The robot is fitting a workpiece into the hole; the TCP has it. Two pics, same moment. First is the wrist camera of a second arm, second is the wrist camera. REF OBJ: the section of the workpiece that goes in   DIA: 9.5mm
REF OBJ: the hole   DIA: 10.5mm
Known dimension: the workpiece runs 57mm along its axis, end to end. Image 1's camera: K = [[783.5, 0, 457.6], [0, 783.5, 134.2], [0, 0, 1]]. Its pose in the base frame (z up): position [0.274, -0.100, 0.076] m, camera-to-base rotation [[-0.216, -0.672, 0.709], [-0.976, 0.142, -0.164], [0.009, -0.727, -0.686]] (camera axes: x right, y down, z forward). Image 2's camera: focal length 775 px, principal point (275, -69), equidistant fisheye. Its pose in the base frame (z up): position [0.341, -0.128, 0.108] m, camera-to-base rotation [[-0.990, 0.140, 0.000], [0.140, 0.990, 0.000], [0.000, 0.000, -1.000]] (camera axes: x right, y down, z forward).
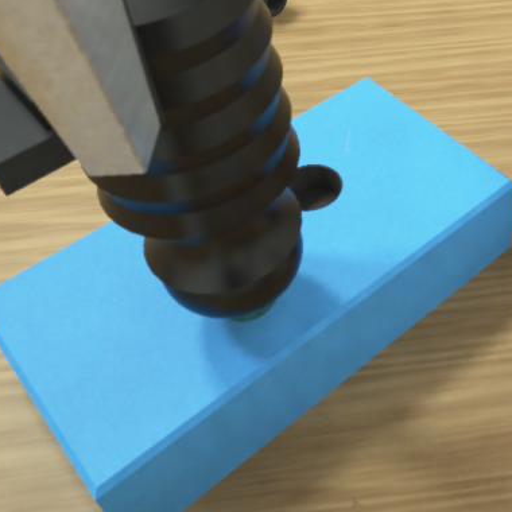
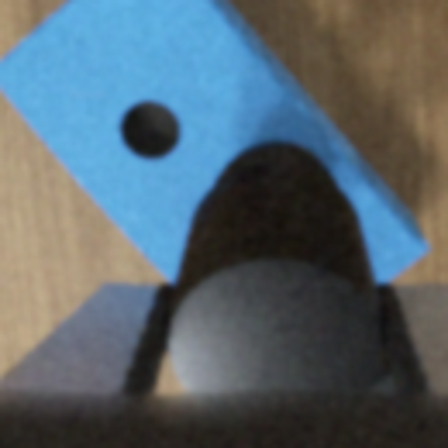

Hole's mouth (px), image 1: (310, 187)
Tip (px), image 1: (247, 295)
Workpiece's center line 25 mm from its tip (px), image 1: (207, 181)
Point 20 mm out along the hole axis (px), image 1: (294, 98)
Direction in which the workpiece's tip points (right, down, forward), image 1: [0.02, 0.73, 0.69]
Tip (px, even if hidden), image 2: (275, 176)
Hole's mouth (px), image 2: (150, 130)
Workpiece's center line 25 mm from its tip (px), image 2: (275, 234)
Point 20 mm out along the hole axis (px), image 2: (129, 163)
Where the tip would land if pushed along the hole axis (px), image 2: (275, 176)
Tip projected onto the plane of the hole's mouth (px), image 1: (247, 297)
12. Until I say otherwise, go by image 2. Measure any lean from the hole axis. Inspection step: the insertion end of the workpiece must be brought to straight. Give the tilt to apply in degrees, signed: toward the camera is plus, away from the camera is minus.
-2°
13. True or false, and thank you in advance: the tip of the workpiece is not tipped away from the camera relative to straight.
True
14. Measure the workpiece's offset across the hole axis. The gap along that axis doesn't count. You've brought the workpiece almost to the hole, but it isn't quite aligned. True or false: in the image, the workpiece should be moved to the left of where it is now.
True
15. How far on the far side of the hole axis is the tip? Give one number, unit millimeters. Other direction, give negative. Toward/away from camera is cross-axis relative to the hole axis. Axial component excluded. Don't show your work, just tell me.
+1.8
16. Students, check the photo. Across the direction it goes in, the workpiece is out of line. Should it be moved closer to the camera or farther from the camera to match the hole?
Closer
